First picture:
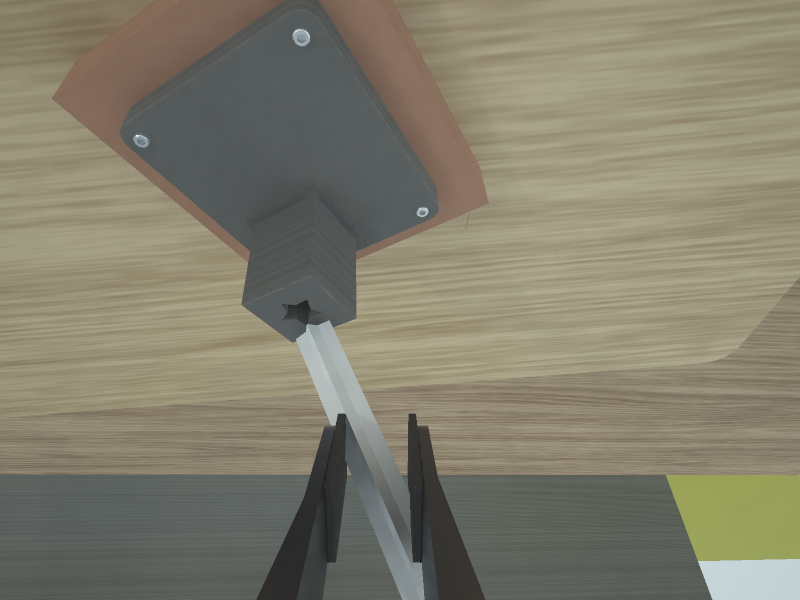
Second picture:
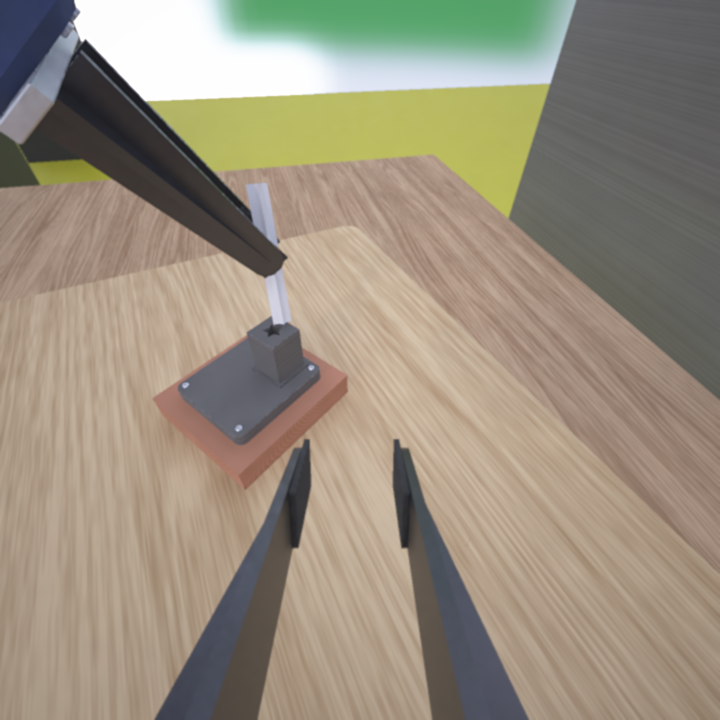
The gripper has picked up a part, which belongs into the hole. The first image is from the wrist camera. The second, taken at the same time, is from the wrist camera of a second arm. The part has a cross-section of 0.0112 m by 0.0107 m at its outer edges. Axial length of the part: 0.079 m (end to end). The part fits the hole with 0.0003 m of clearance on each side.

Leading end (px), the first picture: [315, 332]
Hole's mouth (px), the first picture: [300, 313]
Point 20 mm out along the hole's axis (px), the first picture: [295, 374]
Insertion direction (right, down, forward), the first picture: [-0.04, -0.79, 0.61]
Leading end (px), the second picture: [282, 321]
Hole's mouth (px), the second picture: [273, 330]
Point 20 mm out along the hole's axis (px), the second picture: [267, 304]
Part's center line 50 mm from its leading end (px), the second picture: [266, 239]
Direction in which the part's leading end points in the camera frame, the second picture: [0.09, 0.90, 0.42]
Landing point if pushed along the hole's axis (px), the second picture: [282, 324]
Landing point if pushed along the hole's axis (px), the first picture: [315, 326]

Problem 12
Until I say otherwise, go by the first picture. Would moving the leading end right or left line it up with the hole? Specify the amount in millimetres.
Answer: Left, 4.6 mm

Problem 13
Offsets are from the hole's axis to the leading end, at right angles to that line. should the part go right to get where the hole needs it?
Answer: no

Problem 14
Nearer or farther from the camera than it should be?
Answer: farther

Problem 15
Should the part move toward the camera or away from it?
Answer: toward
